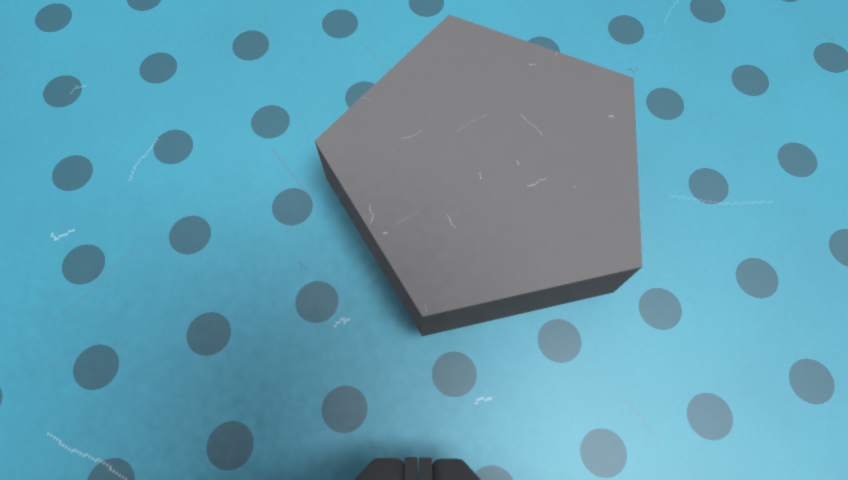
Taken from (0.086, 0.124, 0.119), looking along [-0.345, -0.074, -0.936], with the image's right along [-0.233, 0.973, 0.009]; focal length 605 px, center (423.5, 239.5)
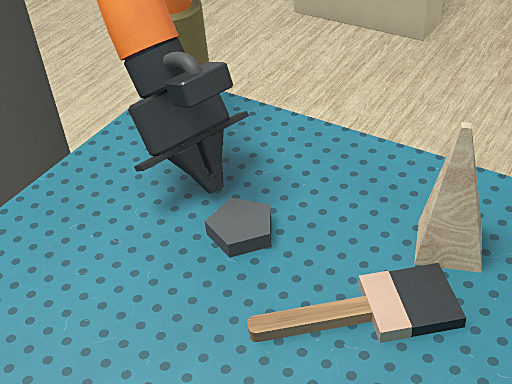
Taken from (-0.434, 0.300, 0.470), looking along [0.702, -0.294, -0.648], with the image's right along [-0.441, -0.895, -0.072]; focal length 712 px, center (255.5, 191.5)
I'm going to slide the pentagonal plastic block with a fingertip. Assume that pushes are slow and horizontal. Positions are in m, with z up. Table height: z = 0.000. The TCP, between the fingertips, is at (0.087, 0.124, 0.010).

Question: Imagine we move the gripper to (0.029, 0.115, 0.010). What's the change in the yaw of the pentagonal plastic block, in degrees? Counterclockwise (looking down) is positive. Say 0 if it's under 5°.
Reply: -22

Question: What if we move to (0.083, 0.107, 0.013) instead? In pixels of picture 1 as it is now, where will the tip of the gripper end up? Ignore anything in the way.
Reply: (324, 426)

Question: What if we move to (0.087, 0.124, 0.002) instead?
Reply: (418, 476)
